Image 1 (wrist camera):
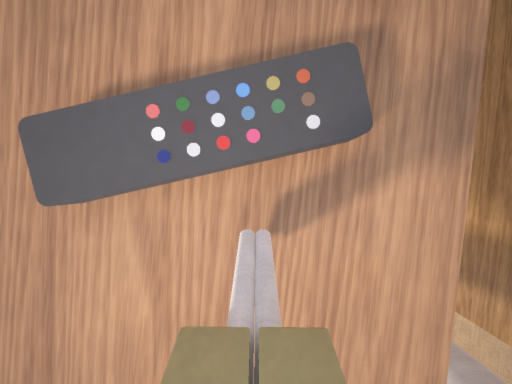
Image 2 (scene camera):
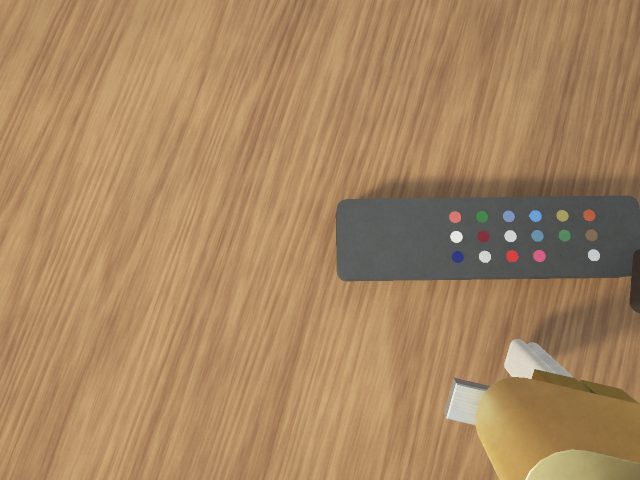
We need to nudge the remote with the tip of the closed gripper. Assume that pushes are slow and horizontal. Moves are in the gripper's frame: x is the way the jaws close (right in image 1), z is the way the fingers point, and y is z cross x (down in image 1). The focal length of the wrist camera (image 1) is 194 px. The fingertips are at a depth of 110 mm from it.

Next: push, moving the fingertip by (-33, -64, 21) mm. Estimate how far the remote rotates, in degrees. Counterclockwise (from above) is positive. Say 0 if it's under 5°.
0
